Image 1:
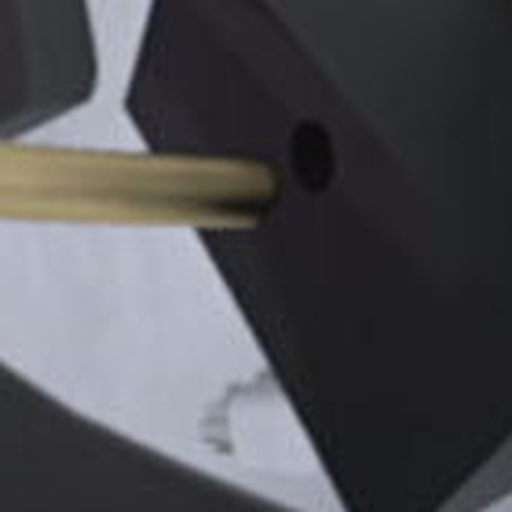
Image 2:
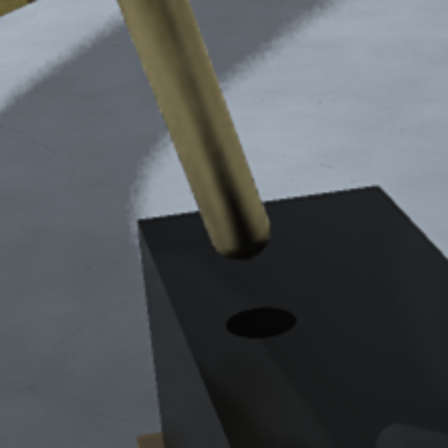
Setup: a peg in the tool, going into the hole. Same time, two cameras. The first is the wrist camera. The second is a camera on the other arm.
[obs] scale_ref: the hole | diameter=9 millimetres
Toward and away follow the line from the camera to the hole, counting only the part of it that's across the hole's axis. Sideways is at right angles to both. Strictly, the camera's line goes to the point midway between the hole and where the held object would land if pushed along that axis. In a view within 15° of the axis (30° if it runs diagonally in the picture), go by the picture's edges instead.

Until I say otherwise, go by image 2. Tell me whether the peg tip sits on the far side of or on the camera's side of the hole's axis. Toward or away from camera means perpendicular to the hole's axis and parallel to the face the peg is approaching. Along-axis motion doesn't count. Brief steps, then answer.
Image 2: leading end at (249, 255), hole at (261, 322)
Image 1: leading end at (271, 192), hole at (312, 156)
Let g be the gap along the axis, d the offset away from image 2's camera, and s the offset to the right in image 2
s ≈ -0.8 mm
In image 2 it looks 8.5 mm out along the axis: 0.9 g + 0.43 d = 8.5
In image 1 it looks 2.6 mm across the axis (down is positive): 0.89 d + 0.46 s = 2.6
Solving: g = 7.9 mm, d = 3.3 mm
Answer: far side

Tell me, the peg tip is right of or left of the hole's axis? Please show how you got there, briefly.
Leading end at (249, 255), hole at (261, 322)
Gap along the axis ≈ 7.9 mm
Pushed straight in, it lands at (253, 311)
Its miss has a component of 6.3 px left
Scale that way ≈ 7.89 px/mm
Offset = 6.3 / 7.89 = 0.8 mm
Answer: left

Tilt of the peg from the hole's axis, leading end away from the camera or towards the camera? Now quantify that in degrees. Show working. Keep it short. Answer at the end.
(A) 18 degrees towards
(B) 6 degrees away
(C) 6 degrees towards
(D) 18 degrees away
If it were straight, the peg would be seen about 67° from end-on
It's seen about 61° from end-on
Its tail end leans 67 - 61 = 6° towards the camera, so its leading end points away from the camera
Answer: B

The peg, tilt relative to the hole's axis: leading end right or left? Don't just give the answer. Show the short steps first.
Leading end at (249, 255)
30 mm back along its center line: (166, 37)
If it were straight, that would be at (229, 15)
The difference has a component of 63.5 px left
At about 8.74 px/mm, that's 63.5 / 8.74 = 7.3 mm
Its tail end leans asin(7.3 / 30) = 14° that way, so its leading end points right
Answer: right

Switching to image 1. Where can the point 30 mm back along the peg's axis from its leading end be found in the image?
(34, 183)

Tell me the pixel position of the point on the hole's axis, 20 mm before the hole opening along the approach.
(162, 196)

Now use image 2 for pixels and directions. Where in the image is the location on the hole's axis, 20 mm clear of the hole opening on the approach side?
(249, 171)

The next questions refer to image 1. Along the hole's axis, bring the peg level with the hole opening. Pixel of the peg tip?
(327, 174)

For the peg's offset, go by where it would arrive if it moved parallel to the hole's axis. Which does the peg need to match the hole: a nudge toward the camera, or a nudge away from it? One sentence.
It needs a nudge away from the camera.

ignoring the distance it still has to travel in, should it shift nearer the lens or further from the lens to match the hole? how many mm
further from the lens, 2.2 mm
